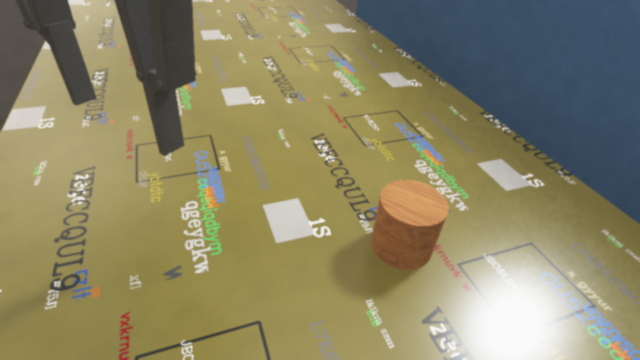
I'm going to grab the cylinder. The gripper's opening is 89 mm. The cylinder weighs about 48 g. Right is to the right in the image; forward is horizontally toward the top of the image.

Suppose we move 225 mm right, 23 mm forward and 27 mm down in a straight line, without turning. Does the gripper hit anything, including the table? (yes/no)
no
